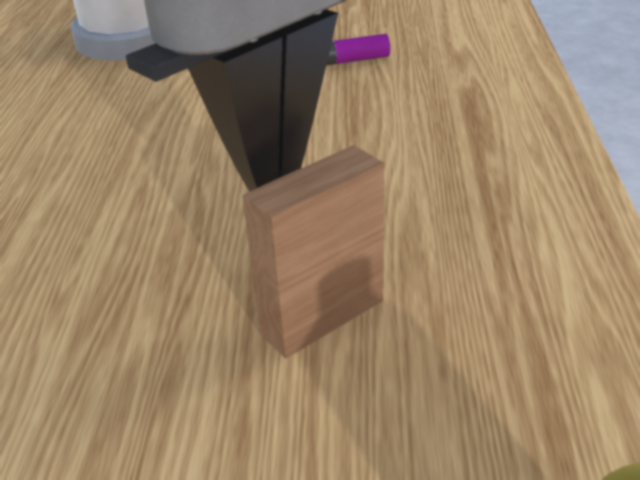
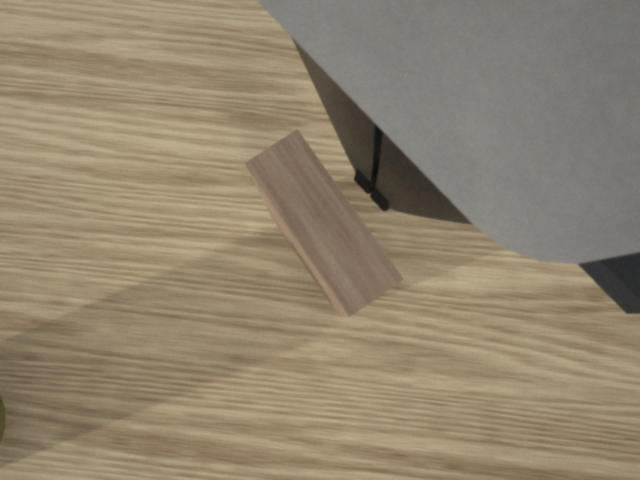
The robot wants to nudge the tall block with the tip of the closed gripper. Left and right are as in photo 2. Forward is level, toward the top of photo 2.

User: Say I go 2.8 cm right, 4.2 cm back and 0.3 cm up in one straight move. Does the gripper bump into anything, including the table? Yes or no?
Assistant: No
